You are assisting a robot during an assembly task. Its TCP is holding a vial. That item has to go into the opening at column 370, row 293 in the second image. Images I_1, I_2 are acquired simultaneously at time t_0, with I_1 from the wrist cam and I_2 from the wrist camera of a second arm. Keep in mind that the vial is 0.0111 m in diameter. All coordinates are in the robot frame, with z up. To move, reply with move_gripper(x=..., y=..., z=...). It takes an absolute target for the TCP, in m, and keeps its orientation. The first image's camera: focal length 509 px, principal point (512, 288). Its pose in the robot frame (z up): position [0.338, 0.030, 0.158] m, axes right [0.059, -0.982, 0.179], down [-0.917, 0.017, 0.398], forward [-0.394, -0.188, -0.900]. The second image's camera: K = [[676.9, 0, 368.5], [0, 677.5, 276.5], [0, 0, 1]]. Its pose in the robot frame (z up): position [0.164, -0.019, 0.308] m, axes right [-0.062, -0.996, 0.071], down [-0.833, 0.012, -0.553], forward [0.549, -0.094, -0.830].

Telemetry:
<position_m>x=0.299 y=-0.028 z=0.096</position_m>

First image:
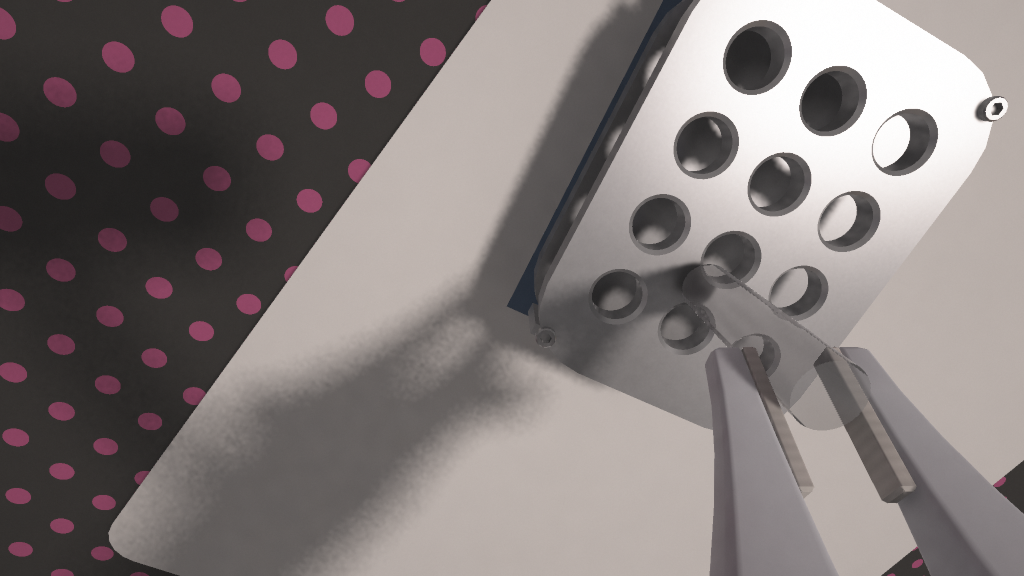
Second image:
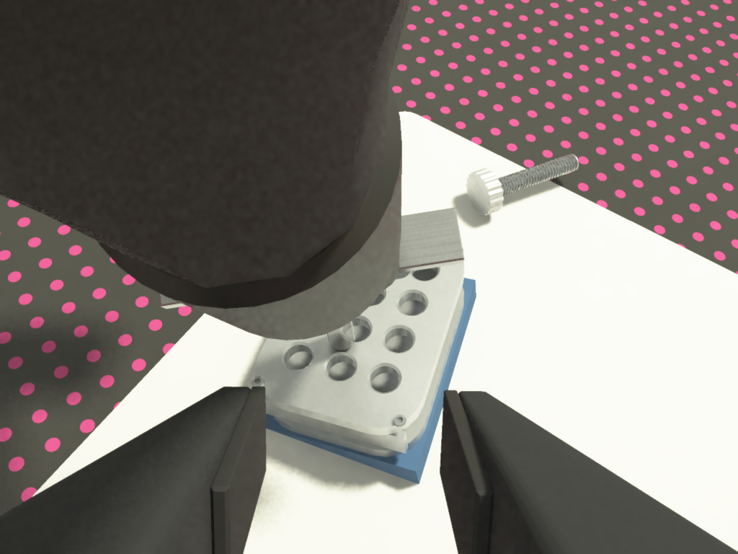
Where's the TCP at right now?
x=0.299 y=-0.028 z=0.096
